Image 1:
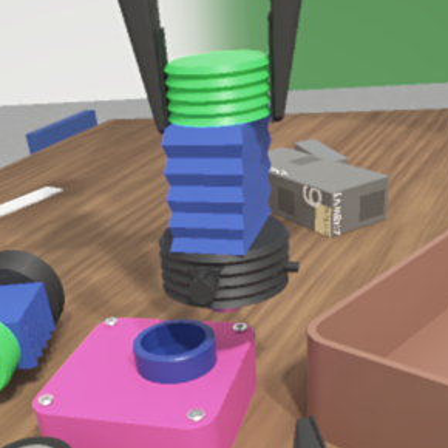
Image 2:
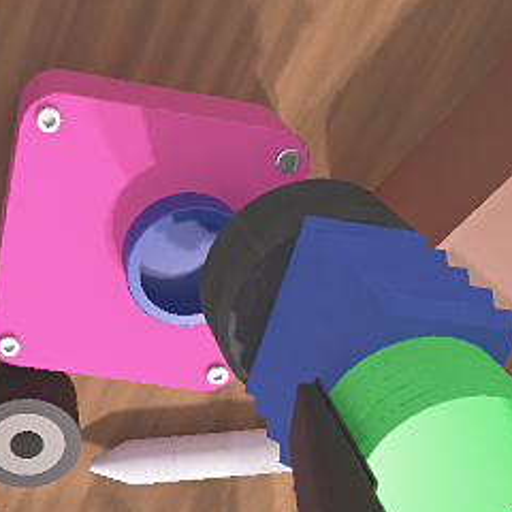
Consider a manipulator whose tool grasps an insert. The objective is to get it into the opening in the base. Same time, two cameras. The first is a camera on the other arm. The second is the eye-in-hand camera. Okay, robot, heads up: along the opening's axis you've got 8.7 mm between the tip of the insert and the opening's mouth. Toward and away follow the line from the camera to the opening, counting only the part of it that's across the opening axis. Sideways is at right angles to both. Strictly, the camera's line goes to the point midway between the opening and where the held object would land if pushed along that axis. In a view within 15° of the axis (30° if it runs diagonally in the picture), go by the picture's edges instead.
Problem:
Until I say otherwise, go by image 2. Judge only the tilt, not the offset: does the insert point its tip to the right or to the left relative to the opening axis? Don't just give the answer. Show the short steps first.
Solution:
Tip at (287, 261)
50 mm back along its center line: (394, 400)
If it were straight, that would be at (379, 400)
The difference has a component of 13.7 px to the right
At about 7.2 px/mm, that's 13.7 / 7.2 = 1.9 mm
Its tail end leans asin(1.9 / 50) = 2° that way, so its tip points to the left
Final answer: left
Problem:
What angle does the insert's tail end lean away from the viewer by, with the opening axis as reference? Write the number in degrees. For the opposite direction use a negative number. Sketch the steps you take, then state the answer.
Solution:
If it were straight, the insert would be seen about 29° from end-on
It's seen about 31° from end-on
Its tail end leans 31 - 29 = 2° away from the viewer, so its tip points toward the viewer
Final answer: 2
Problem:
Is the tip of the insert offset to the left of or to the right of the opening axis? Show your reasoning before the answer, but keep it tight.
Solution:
Tip at (287, 261), opening at (190, 269)
Gap along the axis ≈ 8.7 mm
Pushed straight in, it lands at (276, 243)
Its miss has a component of 87.8 px to the right
Scale that way ≈ 5.0 px/mm
Offset = 87.8 / 5.0 = 17.6 mm
Final answer: right
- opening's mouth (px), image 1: (173, 338)
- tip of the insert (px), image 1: (225, 303)
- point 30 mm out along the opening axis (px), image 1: (160, 249)
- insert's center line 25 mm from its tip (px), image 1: (223, 225)
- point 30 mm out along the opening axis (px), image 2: (219, 339)
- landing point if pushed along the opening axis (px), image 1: (227, 327)
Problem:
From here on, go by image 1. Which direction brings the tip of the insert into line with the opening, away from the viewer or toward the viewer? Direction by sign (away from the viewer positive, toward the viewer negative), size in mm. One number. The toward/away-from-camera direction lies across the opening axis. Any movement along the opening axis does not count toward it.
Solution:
-2.5
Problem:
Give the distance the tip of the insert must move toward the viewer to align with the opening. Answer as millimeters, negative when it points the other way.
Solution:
2.5
